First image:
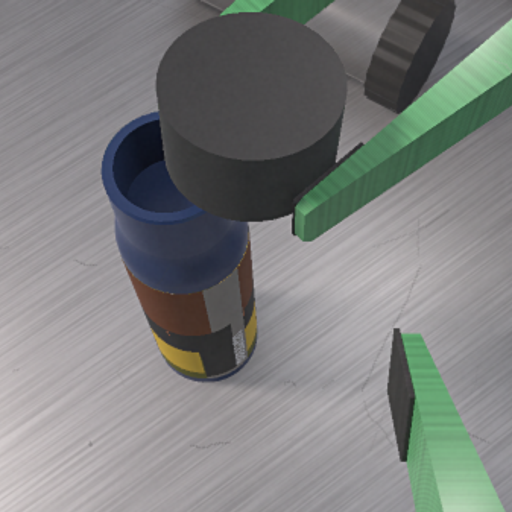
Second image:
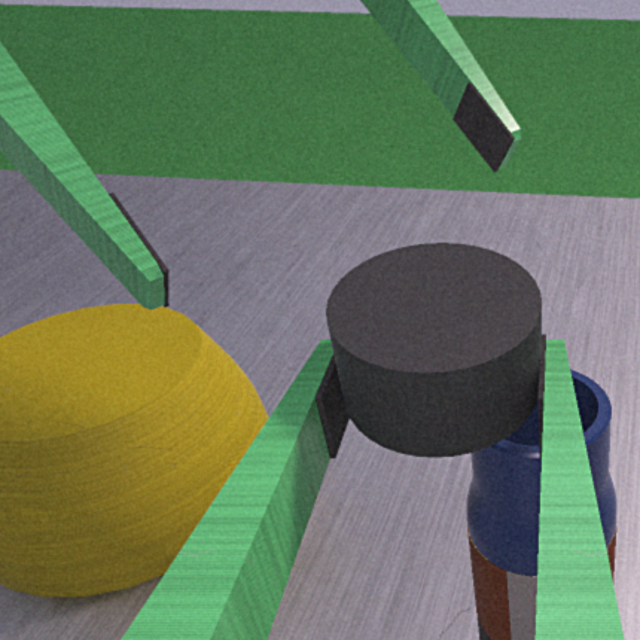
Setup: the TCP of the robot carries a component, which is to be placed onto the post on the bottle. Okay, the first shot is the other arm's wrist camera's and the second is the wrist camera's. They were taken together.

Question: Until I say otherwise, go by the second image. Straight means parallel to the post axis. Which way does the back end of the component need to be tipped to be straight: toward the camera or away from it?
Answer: The back end needs to be tipped away from the camera.
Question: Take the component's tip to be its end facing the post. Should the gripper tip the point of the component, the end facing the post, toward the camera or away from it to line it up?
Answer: Toward the camera
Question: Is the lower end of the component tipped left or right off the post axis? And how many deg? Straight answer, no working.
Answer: Left, 1°
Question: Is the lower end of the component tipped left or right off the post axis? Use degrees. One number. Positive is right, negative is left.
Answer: -1
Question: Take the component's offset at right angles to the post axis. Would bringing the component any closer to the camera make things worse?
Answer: Yes
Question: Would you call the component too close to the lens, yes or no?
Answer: Yes
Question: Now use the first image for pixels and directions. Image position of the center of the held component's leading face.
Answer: (250, 150)
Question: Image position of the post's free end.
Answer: (166, 164)
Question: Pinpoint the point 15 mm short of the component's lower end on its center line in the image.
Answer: (251, 91)
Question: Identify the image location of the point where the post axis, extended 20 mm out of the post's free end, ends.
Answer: (151, 100)
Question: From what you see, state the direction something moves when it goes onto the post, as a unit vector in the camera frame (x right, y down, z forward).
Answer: [0.02, 0.32, 0.95]
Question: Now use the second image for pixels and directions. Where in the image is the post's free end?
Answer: (539, 406)
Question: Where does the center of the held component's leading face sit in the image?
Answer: (443, 386)
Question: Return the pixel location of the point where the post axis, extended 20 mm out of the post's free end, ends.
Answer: (536, 310)
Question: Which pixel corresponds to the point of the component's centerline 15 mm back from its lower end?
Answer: (436, 311)
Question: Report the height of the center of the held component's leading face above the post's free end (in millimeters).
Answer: 11.4 mm
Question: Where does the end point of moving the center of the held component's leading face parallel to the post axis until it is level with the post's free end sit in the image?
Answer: (450, 440)
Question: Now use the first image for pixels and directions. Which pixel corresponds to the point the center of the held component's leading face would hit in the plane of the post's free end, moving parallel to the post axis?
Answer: (252, 184)
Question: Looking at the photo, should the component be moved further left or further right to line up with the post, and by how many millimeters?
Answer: Further left, 15.8 mm
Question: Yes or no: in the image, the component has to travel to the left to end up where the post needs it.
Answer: Yes
